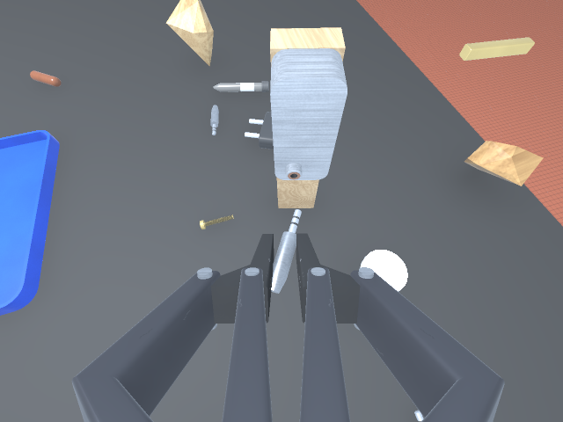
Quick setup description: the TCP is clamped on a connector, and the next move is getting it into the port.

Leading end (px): [298, 210]
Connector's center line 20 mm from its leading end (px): [287, 246]
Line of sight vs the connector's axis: 63°
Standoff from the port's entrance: 20.6 mm
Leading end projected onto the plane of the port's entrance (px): [297, 177]
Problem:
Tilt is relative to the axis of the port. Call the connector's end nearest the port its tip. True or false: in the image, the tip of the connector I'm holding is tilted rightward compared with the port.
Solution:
True
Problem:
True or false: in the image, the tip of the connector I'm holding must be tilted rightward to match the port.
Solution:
False
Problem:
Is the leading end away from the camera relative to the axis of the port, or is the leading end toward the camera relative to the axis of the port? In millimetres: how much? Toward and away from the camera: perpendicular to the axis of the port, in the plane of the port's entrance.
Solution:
Away, 1.4 mm
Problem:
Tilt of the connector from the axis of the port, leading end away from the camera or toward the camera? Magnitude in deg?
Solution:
Toward, 1°
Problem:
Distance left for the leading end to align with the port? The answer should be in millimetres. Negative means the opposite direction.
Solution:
1.8
